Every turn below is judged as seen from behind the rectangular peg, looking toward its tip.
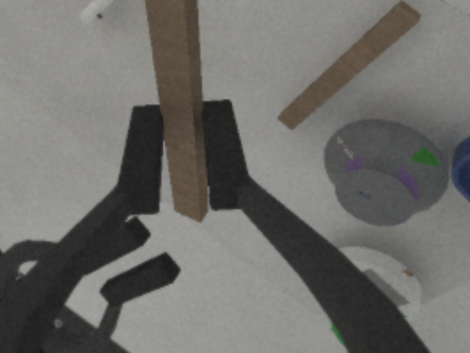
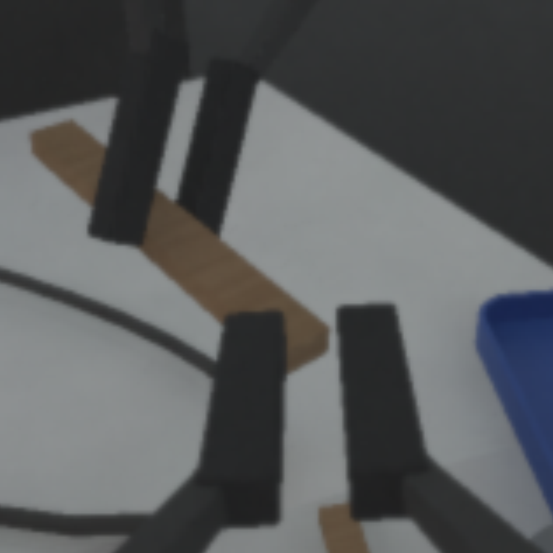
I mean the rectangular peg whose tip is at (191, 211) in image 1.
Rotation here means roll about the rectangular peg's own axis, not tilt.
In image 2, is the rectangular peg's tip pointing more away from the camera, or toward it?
toward
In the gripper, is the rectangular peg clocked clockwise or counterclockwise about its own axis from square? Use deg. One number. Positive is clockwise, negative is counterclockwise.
31
